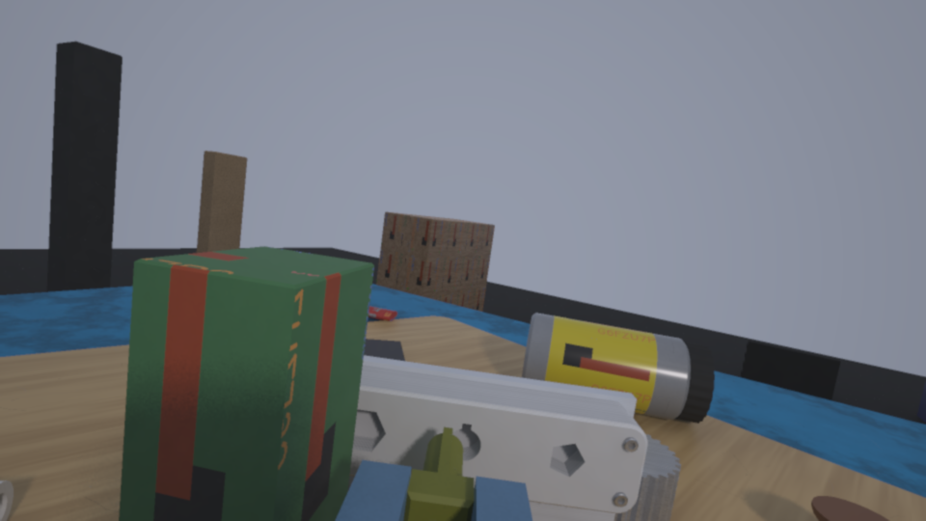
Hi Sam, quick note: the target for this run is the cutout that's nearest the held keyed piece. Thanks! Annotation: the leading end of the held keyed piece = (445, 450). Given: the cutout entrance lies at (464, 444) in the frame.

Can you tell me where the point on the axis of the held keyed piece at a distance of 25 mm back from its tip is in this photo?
(438, 511)
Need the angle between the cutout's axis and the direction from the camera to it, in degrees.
28 degrees
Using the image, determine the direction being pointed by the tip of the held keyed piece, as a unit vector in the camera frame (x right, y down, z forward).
[0.02, -0.11, 0.99]
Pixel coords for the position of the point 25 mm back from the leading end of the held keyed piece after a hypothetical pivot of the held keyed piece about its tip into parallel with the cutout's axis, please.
(438, 511)
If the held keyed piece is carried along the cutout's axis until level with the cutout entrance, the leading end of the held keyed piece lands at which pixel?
(447, 429)
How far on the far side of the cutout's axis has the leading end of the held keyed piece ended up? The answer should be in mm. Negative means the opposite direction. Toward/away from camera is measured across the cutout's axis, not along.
-4
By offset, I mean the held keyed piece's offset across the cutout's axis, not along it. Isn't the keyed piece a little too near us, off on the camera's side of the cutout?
Yes
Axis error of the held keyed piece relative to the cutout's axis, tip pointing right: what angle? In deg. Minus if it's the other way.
0
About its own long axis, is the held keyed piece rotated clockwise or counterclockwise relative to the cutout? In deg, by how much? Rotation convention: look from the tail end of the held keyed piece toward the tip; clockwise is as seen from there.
0 degrees
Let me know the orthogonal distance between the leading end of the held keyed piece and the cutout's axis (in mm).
7 mm
